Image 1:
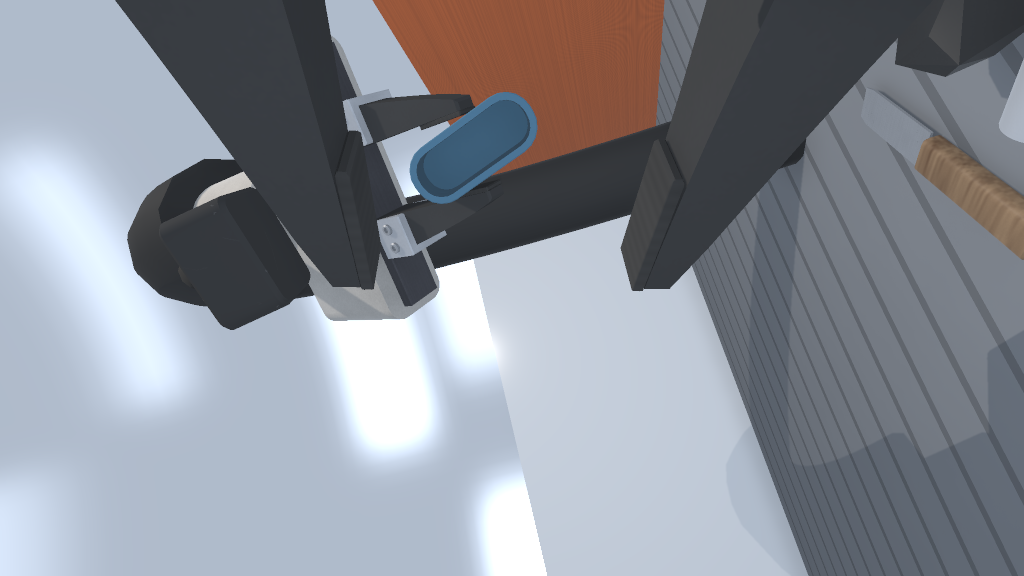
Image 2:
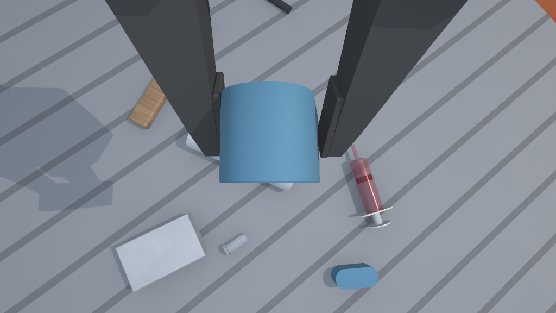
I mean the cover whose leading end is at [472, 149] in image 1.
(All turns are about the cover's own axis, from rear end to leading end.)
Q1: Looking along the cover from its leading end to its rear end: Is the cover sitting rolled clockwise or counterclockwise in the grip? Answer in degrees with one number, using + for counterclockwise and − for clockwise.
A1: 15
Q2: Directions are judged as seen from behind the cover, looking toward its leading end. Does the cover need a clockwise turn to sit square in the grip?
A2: No
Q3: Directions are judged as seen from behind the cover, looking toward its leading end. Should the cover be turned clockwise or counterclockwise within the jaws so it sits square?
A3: Counterclockwise
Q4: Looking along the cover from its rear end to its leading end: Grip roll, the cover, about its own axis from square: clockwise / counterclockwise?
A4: Clockwise
